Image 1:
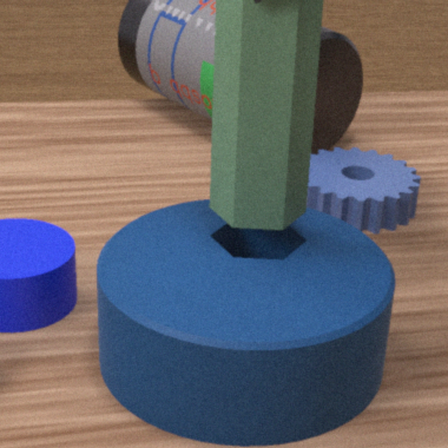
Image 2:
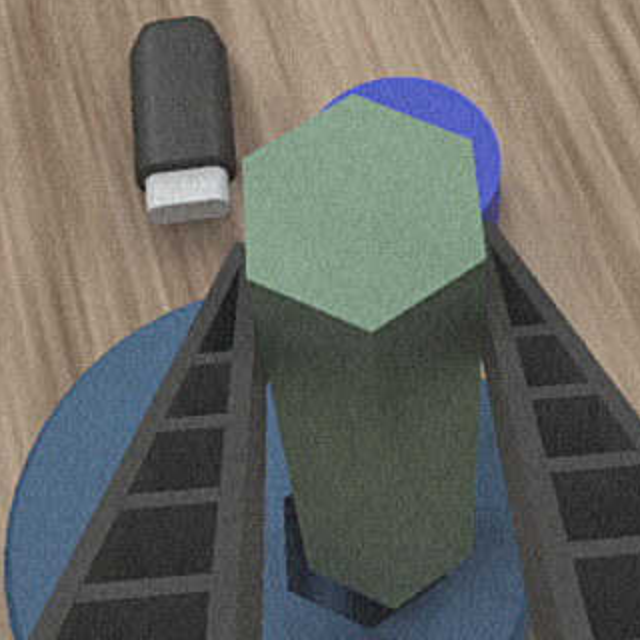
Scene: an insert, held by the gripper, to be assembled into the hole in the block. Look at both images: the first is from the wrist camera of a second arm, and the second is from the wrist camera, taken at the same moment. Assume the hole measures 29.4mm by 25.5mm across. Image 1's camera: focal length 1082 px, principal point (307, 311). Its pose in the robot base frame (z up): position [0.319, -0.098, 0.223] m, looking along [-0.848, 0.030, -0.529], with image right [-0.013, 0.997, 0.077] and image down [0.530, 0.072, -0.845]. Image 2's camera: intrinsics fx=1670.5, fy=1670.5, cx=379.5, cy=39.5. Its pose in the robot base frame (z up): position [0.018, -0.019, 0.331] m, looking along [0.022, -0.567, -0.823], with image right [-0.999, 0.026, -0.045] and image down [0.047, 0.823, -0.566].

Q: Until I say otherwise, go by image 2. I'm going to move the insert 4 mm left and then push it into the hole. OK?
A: Yes. It's already straight, so go ahead.
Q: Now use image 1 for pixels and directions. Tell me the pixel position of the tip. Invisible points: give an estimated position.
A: (257, 209)
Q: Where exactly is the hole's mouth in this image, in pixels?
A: (258, 237)
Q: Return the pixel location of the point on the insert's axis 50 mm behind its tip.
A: (267, 47)
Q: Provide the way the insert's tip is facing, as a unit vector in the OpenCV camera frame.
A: [-0.08, 0.85, 0.52]
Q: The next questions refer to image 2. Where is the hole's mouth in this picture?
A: (364, 536)
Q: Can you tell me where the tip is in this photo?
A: (386, 514)
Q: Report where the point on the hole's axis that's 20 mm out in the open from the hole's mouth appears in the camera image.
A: (357, 493)
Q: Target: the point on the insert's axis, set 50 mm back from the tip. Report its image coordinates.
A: (376, 387)
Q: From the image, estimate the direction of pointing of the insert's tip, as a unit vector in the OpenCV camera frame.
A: [0.03, 0.57, 0.82]
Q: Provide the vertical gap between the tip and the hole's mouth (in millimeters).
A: 8 mm
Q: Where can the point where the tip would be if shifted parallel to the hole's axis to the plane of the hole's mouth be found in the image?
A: (388, 530)
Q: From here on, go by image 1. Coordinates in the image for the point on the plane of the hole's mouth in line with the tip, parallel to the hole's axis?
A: (256, 231)
